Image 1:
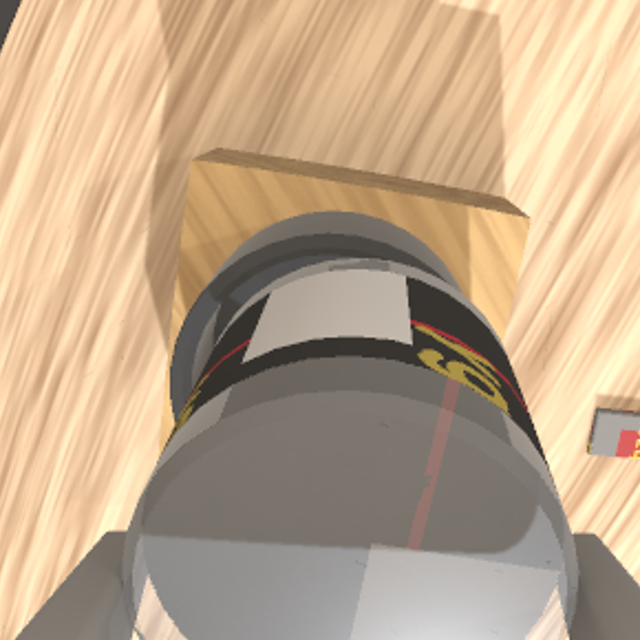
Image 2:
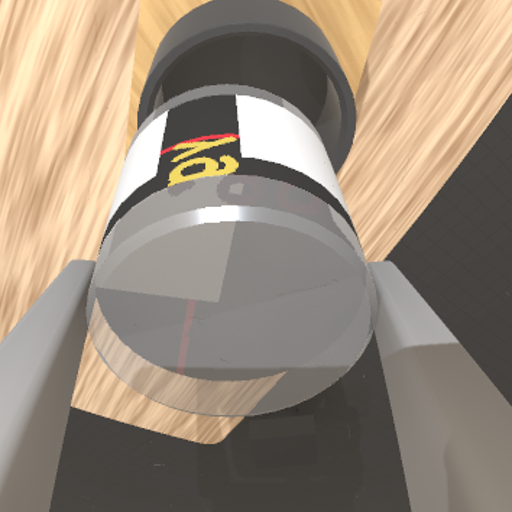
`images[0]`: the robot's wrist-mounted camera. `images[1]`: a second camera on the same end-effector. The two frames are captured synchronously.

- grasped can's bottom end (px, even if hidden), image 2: [226, 178]
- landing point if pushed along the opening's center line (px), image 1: [359, 371]
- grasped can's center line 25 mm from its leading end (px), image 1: [356, 464]
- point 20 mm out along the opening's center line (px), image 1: [326, 428]
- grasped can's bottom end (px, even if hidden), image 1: [359, 407]
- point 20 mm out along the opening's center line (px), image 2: [249, 158]
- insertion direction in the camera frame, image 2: [0.00, -0.55, 0.83]
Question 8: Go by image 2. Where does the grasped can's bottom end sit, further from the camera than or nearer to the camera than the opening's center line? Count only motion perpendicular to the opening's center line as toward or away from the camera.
further
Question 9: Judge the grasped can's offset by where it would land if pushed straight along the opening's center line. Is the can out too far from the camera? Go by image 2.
Yes
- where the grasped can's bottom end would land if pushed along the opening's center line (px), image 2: [227, 143]
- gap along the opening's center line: 0.023 m
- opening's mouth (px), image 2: [247, 128]
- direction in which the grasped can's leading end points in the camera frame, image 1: [0.03, -0.42, 0.91]
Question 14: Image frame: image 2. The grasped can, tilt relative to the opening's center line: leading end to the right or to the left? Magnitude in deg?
1.5° left
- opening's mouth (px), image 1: [329, 395]
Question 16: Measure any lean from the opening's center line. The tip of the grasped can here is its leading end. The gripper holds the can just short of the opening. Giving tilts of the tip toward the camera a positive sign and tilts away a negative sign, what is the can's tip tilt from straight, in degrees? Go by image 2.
-3.0°
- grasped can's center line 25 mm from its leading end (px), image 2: [228, 222]
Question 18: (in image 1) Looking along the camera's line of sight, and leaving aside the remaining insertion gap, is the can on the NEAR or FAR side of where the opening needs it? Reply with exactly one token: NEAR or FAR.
NEAR
